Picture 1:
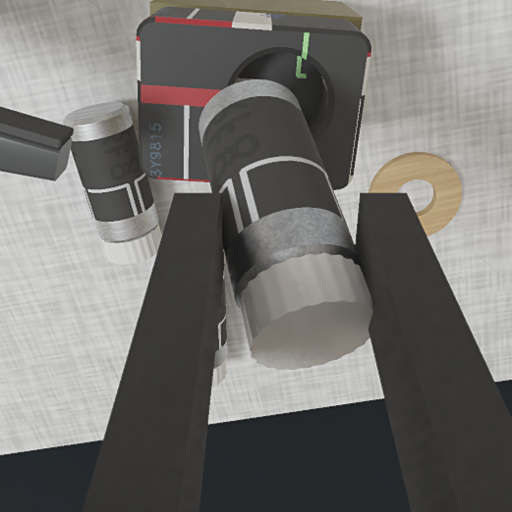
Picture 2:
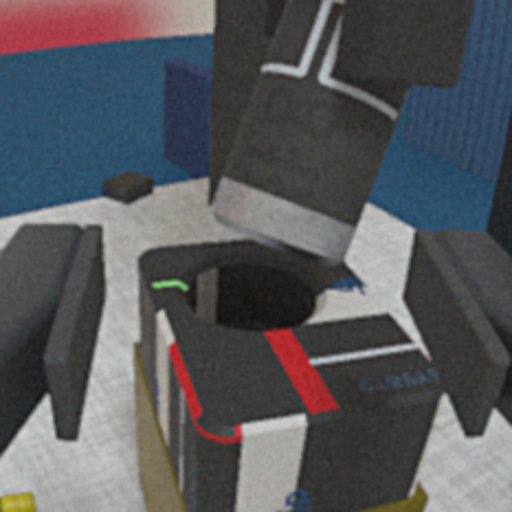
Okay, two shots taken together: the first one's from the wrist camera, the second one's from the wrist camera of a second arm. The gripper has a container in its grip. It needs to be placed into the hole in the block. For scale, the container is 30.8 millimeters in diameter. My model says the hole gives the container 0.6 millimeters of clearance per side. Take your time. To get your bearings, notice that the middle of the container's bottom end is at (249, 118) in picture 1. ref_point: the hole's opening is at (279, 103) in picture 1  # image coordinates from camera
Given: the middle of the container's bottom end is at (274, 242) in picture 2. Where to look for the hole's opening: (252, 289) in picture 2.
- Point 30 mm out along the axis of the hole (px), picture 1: (282, 130)
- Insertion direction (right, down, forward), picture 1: [0.00, -0.43, 0.90]
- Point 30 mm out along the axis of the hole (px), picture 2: (260, 171)
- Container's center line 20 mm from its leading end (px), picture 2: (307, 155)
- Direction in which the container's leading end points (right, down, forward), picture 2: [-0.34, 0.92, 0.20]
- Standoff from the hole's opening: 17.2 mm
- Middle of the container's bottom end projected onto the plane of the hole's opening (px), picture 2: (268, 310)
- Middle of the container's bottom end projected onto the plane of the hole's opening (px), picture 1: (250, 103)
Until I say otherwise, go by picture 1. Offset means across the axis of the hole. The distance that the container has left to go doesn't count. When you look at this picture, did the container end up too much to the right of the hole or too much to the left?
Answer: left
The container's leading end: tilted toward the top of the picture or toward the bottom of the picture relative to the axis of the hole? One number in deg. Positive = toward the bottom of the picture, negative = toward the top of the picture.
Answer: -24
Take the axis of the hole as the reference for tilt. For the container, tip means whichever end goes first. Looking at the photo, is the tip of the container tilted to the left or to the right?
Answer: To the left.
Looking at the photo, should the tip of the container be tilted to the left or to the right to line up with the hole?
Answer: To the right.
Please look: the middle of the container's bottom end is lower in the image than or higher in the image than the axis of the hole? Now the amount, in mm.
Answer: 0.0 mm
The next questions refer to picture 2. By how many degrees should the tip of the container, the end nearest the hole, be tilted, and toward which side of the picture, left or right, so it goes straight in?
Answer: 16° to the right
